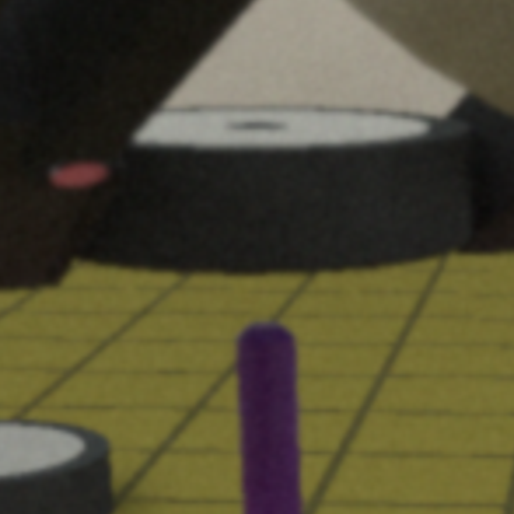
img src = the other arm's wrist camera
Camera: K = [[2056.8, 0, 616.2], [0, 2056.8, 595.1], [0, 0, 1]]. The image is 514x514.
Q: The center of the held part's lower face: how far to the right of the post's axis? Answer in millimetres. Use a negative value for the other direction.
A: 0.0
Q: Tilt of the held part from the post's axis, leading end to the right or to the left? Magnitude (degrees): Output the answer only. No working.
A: 0 degrees
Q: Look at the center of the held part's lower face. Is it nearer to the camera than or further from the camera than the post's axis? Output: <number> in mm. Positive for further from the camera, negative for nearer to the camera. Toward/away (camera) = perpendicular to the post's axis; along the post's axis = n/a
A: 0.0
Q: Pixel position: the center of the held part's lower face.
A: (261, 241)
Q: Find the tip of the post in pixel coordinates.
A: (265, 324)
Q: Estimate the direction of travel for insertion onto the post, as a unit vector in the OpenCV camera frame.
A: [-0.01, 0.95, 0.32]
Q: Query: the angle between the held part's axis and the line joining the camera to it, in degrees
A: 81 degrees
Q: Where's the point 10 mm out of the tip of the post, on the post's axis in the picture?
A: (261, 232)
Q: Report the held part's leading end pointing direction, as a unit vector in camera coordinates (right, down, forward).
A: [-0.01, 0.95, 0.32]
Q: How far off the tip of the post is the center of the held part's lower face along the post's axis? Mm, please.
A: 9.1 mm
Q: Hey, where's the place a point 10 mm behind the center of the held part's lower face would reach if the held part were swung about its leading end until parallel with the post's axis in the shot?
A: (257, 146)
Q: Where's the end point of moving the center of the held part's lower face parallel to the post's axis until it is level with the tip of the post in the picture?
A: (265, 324)
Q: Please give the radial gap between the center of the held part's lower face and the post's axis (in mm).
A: 0.0 mm
